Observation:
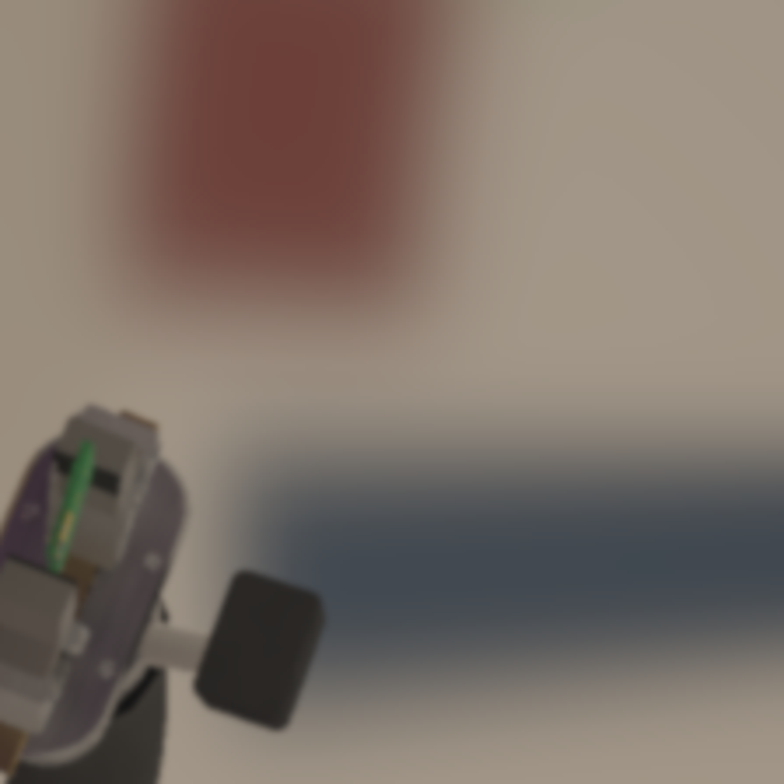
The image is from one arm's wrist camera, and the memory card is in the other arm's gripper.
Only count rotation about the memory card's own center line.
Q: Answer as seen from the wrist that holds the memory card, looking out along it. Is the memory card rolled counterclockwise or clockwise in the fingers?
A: Clockwise
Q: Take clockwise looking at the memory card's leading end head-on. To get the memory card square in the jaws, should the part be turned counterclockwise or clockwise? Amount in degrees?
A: Clockwise, 5°
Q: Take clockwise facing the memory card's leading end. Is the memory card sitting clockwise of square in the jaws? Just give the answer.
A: No
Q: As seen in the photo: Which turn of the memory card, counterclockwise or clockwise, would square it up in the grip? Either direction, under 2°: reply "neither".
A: Clockwise
